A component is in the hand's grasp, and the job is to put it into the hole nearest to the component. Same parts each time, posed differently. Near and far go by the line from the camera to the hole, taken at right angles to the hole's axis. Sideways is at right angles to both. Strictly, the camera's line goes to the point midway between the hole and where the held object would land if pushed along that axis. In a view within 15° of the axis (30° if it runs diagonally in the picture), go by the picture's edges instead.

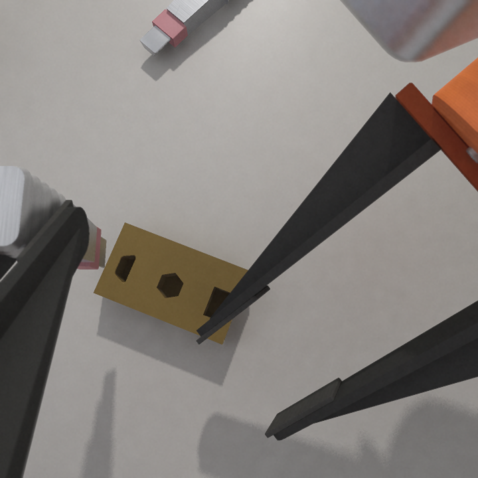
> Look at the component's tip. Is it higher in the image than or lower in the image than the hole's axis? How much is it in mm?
Higher, 1 mm
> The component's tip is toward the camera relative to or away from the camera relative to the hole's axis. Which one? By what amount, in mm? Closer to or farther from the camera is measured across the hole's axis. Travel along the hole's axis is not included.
Away, 4 mm
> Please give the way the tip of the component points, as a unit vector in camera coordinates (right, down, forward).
[0.00, 0.19, 0.98]

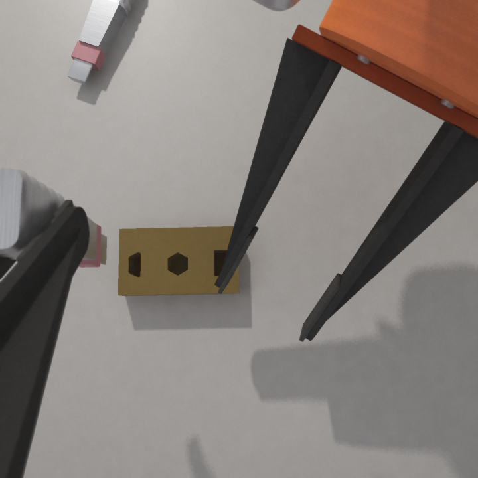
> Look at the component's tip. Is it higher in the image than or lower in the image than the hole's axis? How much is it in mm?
0 mm
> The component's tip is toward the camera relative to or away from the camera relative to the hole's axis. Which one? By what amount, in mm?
0 mm
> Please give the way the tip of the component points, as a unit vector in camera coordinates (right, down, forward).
[0.01, 0.16, 0.99]

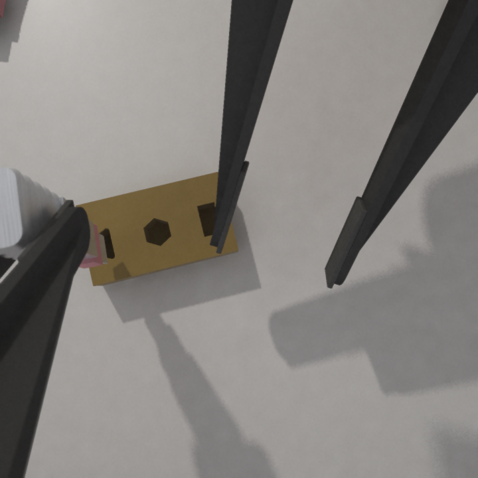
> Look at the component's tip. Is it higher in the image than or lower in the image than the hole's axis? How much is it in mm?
Lower, 3 mm
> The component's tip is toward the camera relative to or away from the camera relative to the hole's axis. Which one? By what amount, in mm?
Toward, 2 mm
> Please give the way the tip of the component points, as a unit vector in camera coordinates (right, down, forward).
[0.01, 0.16, 0.99]

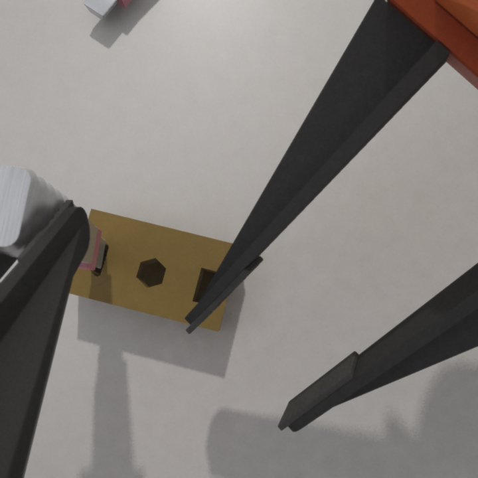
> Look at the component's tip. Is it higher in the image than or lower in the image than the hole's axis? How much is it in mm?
Higher, 2 mm
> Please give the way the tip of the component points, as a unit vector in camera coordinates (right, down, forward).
[-0.02, 0.19, 0.98]

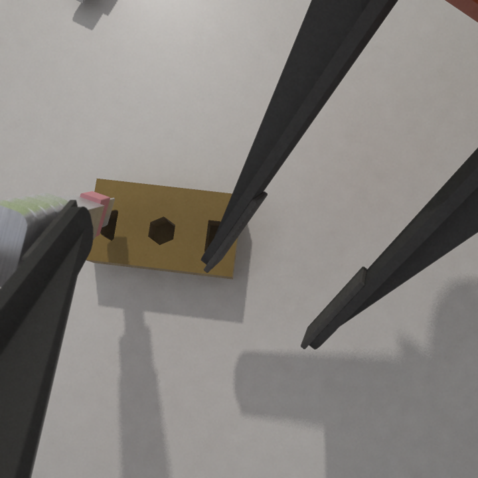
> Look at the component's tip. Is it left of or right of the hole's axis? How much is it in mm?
Right, 2 mm
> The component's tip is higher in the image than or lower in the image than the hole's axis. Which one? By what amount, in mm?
Higher, 5 mm
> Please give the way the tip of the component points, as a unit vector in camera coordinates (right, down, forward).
[0.04, -0.18, 0.98]

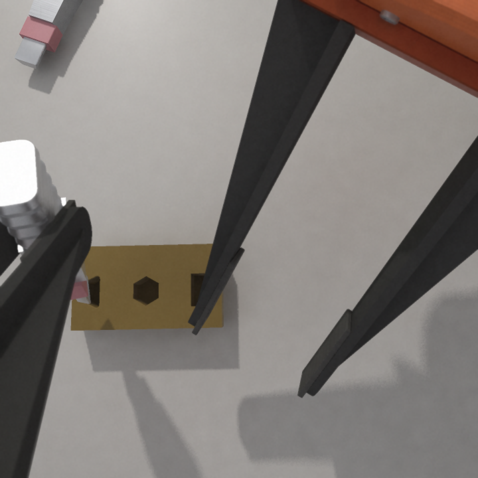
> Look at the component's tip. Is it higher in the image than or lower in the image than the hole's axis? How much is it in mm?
0 mm
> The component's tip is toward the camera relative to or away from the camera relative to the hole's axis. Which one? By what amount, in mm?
Toward, 2 mm
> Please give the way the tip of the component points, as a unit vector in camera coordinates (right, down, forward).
[-0.08, 0.49, 0.87]

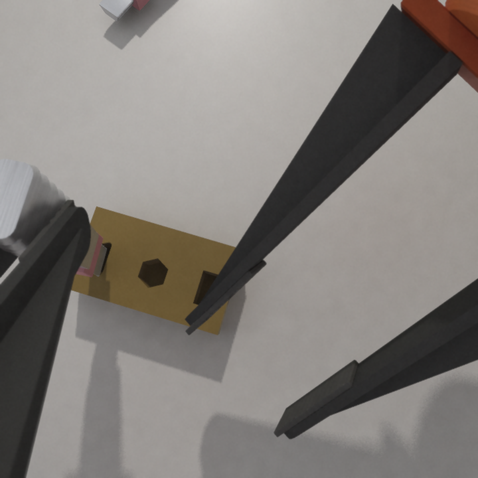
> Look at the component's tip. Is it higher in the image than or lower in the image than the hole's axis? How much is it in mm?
Lower, 2 mm
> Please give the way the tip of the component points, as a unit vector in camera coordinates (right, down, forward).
[-0.01, 0.25, 0.97]

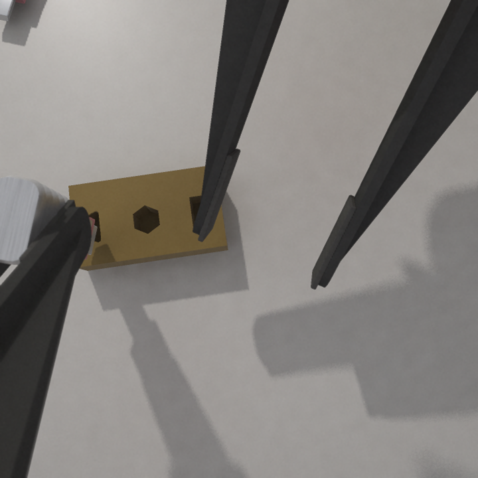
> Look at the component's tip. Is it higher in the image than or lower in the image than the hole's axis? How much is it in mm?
Lower, 5 mm
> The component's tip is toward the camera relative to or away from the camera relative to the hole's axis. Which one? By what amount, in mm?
Toward, 3 mm
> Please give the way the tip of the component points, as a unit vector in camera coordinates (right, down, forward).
[-0.09, 0.07, 0.99]
